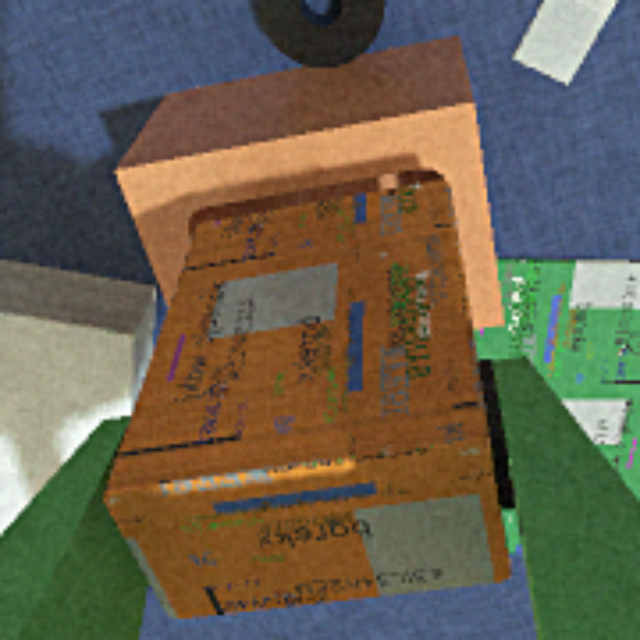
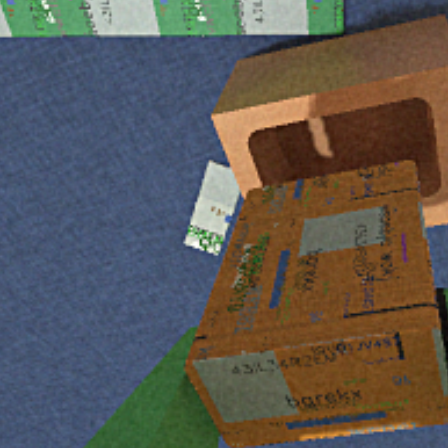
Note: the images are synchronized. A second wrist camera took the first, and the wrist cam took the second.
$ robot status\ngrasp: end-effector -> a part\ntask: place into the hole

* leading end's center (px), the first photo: (334, 261)
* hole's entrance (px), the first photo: (328, 258)
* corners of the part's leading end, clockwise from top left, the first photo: (192, 223), (449, 177), (468, 297), (233, 335)
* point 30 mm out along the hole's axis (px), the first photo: (319, 322)
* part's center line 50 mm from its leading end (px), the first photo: (323, 403)
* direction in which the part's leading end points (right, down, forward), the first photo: [0.02, -0.59, 0.81]
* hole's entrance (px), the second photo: (346, 164)
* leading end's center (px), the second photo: (338, 214)
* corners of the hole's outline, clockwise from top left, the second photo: (242, 132), (430, 94), (443, 194), (276, 224)
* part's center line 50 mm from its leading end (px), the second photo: (331, 306)
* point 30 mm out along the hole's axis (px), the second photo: (345, 209)
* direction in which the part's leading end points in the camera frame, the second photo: [0.02, -0.59, 0.81]
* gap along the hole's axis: 0.0187 m
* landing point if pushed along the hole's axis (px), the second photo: (339, 187)
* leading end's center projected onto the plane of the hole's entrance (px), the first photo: (338, 225)

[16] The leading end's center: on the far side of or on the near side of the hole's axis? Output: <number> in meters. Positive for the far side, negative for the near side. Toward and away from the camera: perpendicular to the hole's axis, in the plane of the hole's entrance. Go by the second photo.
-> 0.0098

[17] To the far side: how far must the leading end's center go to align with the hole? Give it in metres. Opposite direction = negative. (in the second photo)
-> -0.0098

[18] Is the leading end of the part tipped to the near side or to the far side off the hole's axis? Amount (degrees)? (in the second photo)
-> far side, 2.5°

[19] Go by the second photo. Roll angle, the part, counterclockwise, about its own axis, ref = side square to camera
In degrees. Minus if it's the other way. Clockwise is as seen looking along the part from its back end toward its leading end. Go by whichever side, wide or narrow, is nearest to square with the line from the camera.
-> 17.1
